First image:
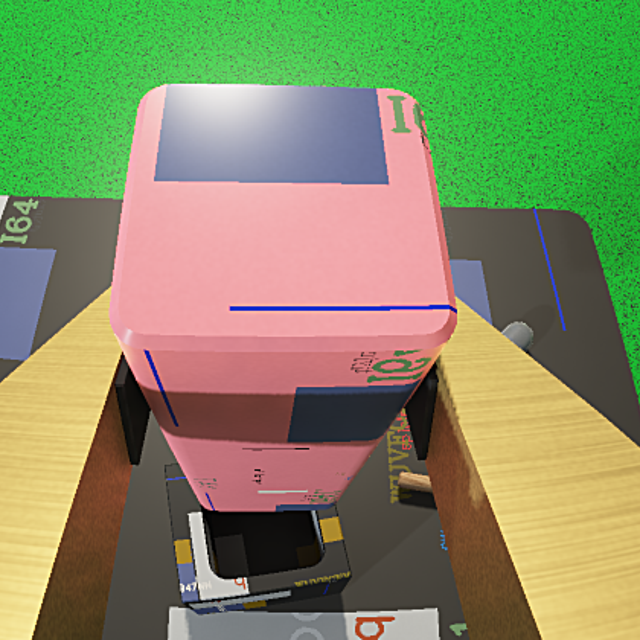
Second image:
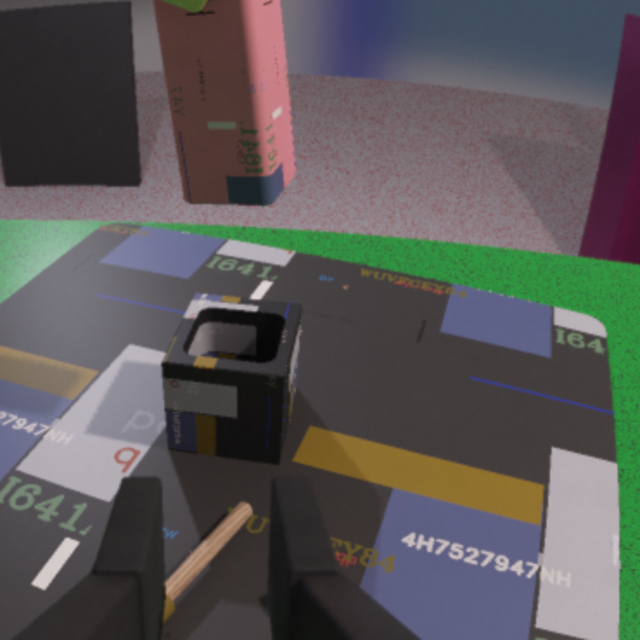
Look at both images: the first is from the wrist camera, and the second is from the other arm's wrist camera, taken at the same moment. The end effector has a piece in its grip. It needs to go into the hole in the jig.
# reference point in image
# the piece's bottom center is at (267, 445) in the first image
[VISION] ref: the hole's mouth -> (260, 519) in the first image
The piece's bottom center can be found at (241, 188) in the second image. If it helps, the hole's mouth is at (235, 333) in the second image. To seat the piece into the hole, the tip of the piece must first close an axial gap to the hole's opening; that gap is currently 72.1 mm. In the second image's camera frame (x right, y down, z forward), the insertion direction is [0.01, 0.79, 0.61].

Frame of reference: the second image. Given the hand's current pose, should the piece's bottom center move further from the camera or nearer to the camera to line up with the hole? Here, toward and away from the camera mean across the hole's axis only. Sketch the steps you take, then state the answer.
The second image: bottom at (241, 188), hole at (235, 333)
The first image: bottom at (267, 445), hole at (260, 519)
Let g be the gap along the axis, d the offset away from the second image's camera, and s the offset to the right in the second image
s ≈ 2.3 mm
In the second image it looks 57.5 mm out along the axis: 0.84 g + 0.54 d = 57.5
In the first image it looks 4.7 mm across the axis (right is positive): -0.98 d - 0.21 s = 4.7
Solving: g = 71.9 mm, d = -5.3 mm
Answer: Further

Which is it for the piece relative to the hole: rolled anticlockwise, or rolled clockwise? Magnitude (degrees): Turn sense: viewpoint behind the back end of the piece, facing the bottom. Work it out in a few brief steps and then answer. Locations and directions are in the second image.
Across its bottom, its midline runs from (201, 187) to (283, 189)
Matched to the hole, that would run from (199, 189) to (284, 187)
So it's rolled about 8° clockwise
Answer: Clockwise, 8°

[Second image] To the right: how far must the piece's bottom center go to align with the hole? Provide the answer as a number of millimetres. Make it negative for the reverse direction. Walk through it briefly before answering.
Bottom at (241, 188), hole at (235, 333)
Gap along the axis ≈ 72.1 mm
Pushed straight in, it lands at (240, 339)
Its miss has a component of 5.2 px to the right
Scale that way ≈ 2.22 px/mm
Offset = 5.2 / 2.22 = 2.3 mm
Answer: -2.3

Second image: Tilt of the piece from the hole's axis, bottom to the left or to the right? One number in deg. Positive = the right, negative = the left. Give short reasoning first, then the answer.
Bottom at (241, 188)
50 mm back along its center line: (226, 65)
If it were straight, that would be at (241, 64)
The difference has a component of 14.7 px to the left
At about 2.73 px/mm, that's 14.7 / 2.73 = 5.4 mm
Its back end leans asin(5.4 / 50) = 6° that way, so its bottom points to the right
Answer: 6
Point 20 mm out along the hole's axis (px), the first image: (258, 506)
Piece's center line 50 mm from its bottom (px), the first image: (270, 386)
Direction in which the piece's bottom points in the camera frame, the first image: [-0.09, 0.57, 0.82]
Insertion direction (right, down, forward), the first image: [-0.05, 0.65, 0.76]
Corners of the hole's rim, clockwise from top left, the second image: (201, 305), (287, 314), (274, 364), (179, 353)
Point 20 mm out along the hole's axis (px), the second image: (235, 295)
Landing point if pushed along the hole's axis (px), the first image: (272, 509)

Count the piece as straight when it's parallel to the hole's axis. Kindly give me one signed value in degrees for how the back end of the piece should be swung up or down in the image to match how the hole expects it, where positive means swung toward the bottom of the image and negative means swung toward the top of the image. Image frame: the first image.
-6°

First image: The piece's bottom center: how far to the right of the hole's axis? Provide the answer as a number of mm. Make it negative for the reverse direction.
4.1

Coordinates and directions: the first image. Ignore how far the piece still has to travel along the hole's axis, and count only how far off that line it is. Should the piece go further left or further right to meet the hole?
left
